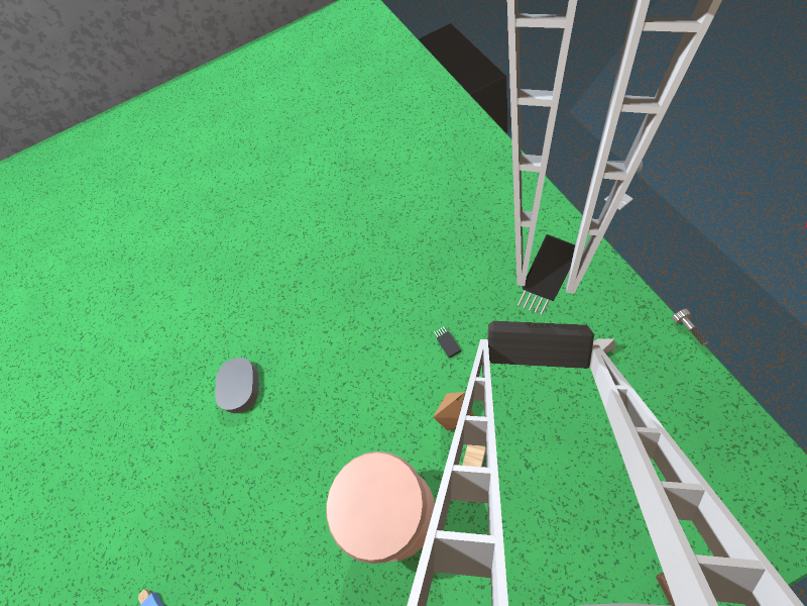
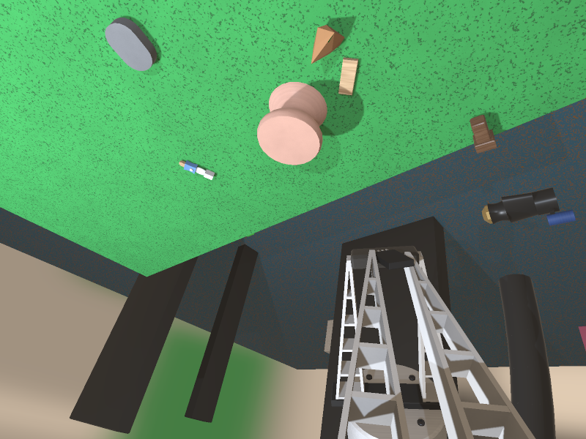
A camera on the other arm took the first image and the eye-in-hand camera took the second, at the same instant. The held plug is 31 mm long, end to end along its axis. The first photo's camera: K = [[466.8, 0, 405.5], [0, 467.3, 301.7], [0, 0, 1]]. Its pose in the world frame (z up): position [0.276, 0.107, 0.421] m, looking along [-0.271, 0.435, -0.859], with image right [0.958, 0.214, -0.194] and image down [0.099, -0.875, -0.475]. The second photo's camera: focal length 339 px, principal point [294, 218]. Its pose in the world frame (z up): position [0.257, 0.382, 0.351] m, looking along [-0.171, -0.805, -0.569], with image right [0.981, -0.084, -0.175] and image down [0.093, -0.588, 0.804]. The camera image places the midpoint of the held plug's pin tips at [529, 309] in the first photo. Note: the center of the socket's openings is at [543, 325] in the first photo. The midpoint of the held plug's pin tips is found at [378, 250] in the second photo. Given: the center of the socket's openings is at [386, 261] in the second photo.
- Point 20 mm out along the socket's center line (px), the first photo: [548, 277]
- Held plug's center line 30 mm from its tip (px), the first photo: [561, 244]
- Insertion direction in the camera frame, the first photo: [0.00, 0.94, 0.34]
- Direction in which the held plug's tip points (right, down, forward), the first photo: [-0.33, 0.88, 0.34]
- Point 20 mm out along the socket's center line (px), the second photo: [389, 272]
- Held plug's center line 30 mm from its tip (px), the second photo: [400, 264]
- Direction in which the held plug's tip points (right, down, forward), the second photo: [-0.15, -0.14, 0.98]
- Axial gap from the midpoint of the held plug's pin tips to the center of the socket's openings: 3 mm
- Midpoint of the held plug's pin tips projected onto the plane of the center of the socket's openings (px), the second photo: [377, 249]
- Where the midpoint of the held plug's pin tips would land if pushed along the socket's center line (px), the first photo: [529, 317]
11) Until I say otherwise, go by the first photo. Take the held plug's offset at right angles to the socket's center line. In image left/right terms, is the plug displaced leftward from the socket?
Yes
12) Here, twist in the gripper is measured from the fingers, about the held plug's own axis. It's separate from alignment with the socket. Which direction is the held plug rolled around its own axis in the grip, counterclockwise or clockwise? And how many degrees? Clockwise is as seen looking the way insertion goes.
Counterclockwise, 7.5 degrees
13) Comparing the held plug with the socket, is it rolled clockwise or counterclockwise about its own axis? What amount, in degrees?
Clockwise, 1.0 degrees
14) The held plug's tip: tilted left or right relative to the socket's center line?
Left
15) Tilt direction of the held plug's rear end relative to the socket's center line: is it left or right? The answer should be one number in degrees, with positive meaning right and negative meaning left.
18.9
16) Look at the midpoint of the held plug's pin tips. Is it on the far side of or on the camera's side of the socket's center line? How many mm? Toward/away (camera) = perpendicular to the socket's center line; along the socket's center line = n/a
Far side, 7 mm
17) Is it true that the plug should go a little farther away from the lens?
No
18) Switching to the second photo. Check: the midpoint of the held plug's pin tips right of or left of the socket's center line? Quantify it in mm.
Left, 4 mm
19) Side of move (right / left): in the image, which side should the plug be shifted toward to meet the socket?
Right
